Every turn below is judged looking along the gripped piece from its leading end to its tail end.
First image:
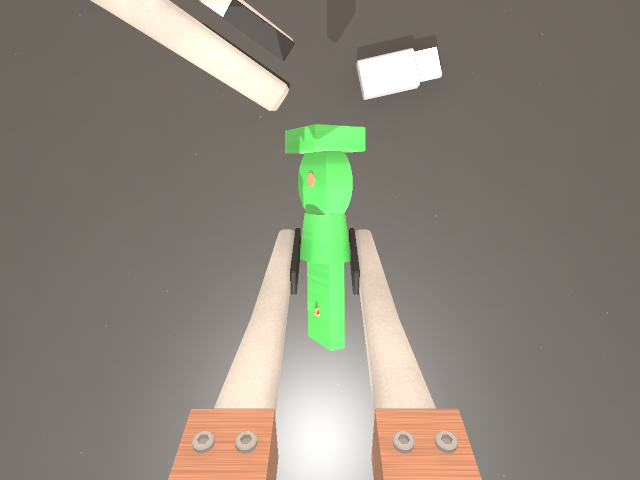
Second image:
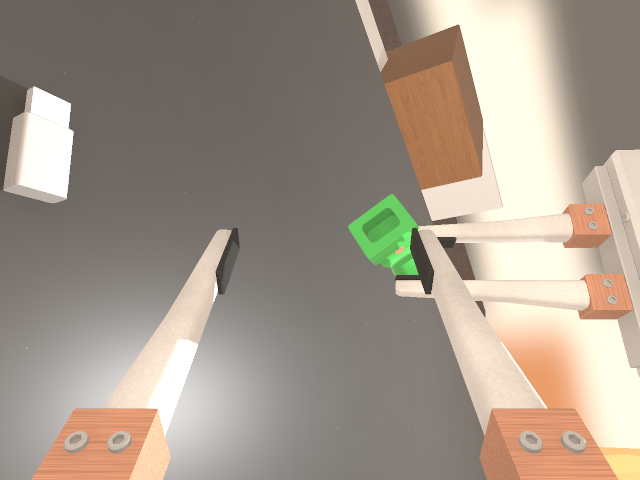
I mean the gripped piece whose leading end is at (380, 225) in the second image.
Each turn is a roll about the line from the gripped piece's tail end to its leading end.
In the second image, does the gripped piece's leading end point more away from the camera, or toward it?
Toward

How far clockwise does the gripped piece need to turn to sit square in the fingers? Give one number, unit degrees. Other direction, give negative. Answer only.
30
